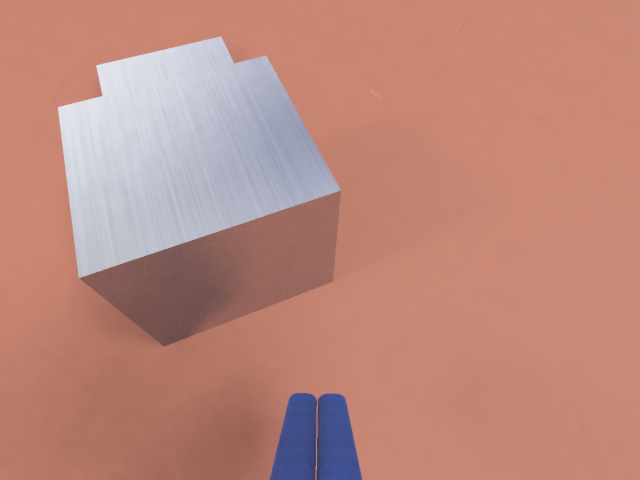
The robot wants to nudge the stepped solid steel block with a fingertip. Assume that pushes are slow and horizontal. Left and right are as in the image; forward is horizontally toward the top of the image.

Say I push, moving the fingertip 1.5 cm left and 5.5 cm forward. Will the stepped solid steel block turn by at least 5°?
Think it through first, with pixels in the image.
The push goes from [317, 422] to [261, 195].
In the image, it goes mostly up.
The center of mass is at [204, 180]. Projected to the push's height, it's at [189, 139].
The push's line passes right of the center of mass.
Pushing up, right of the center of mass, turns it counterclockwise.
Answer: Yes
